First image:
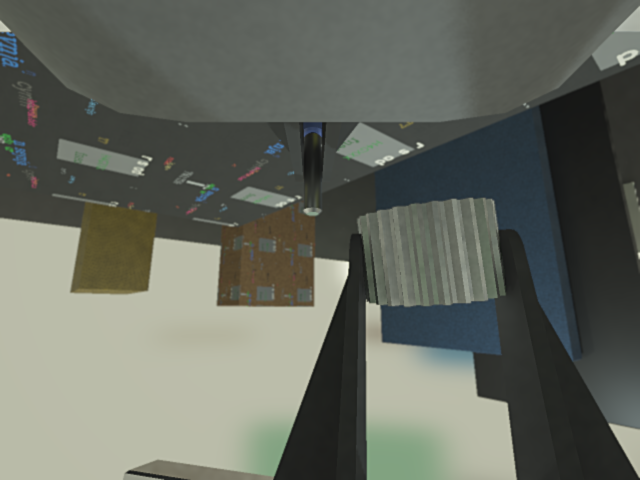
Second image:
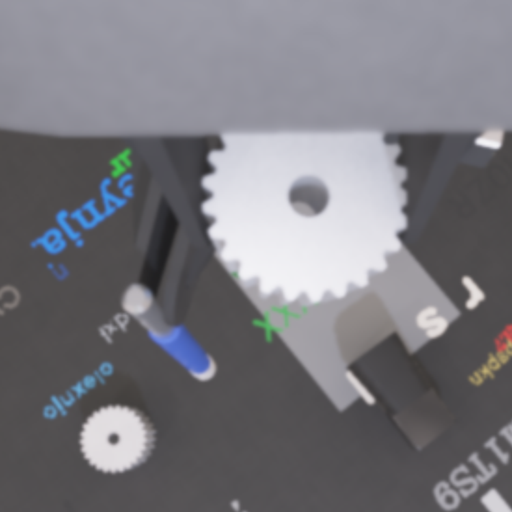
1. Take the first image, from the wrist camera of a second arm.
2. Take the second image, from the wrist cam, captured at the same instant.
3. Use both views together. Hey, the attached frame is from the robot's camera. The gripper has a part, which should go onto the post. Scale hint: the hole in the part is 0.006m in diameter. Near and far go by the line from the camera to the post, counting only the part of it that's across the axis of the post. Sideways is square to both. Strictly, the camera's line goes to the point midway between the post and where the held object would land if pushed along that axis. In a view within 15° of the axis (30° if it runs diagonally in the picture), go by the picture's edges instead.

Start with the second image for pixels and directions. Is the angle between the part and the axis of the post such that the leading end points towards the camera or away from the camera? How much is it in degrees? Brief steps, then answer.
Leading end at (298, 219)
10 mm back along its center line: (303, 208)
If it were straight, that would be at (299, 195)
The difference has a component of 12.8 px towards the camera
At about 6.23 px/mm, that's 12.8 / 6.23 = 2.1 mm
Its back end leans asin(2.1 / 10) = 12° that way, so its leading end points away from the camera
Answer: 12° away
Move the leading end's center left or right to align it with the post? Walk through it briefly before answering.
Leading end at (298, 219), post at (135, 297)
Gap along the axis ≈ 5.7 mm
Pushed straight on, it lands at (297, 231)
Its miss has a component of 175.5 px right
Scale that way ≈ 5.73 px/mm
Offset = 175.5 / 5.73 = 30.6 mm
Answer: left
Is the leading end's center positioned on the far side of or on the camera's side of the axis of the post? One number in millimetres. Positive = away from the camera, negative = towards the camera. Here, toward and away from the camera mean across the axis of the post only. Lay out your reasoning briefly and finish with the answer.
The second image: leading end at (298, 219), post at (135, 297)
The first image: leading end at (421, 211), post at (312, 213)
Let g be the gap along the axis, d the offset away from the second image's camera, and s the offset to the right in the second image
s ≈ 30.6 mm
In the second image it looks -8.5 mm out along the axis: 0.33 g + 0.86 d - 0.39 s = -8.5
In the first image it looks -0.5 mm out along the axis: 0.95 g - 0.27 d - 0.18 s = -0.5
Solving: g = 5.8 mm, d = 1.8 mm
Answer: 1.8
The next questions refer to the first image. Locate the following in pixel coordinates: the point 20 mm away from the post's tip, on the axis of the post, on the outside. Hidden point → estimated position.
(312, 284)
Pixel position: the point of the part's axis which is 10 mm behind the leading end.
(427, 255)
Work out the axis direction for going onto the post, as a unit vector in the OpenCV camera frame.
[0.00, -0.96, 0.28]
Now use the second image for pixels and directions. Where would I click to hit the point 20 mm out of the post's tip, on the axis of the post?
(101, 262)
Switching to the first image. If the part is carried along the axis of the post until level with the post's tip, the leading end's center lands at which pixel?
(419, 188)
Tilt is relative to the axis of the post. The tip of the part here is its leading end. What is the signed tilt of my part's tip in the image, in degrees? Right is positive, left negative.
-4°
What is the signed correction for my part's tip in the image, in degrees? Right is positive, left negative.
4°
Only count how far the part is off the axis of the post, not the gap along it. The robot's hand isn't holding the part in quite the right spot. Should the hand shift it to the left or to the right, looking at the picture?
It should shift it to the left.
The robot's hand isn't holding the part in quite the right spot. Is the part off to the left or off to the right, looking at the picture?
It's off to the right.
